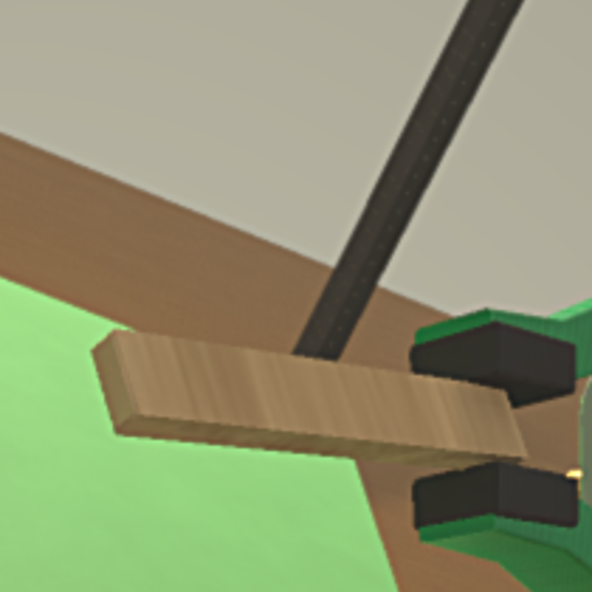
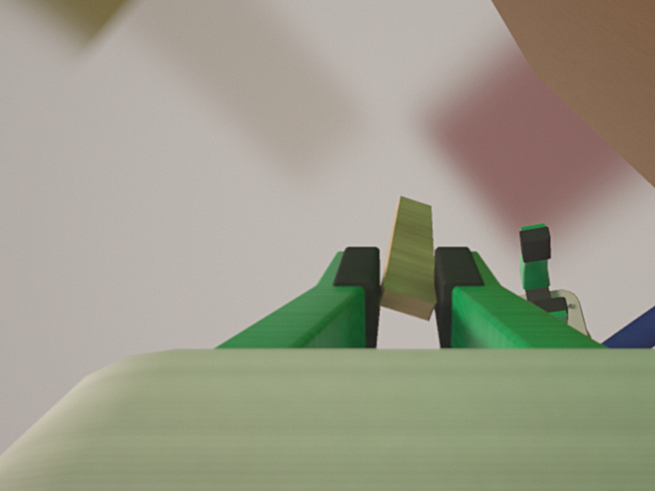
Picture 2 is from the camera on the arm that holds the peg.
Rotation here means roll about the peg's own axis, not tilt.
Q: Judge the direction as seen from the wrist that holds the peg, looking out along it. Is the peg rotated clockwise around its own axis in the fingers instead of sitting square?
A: Yes
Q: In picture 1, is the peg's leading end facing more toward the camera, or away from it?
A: Toward
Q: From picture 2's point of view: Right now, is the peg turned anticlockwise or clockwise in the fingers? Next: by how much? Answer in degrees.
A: 18° clockwise
